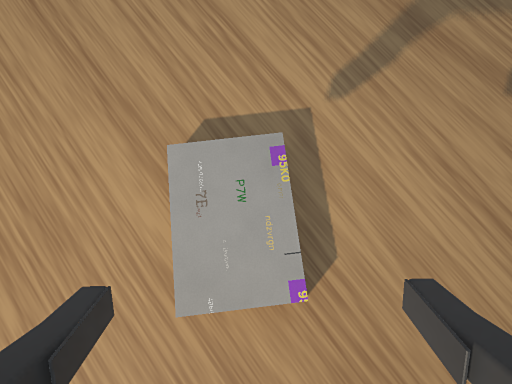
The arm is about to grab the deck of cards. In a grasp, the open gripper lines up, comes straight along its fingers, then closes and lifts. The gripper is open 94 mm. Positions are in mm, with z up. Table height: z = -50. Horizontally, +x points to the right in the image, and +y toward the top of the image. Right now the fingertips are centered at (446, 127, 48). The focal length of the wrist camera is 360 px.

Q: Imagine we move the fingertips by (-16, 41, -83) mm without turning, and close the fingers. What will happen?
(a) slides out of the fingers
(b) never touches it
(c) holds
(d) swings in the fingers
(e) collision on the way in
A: c
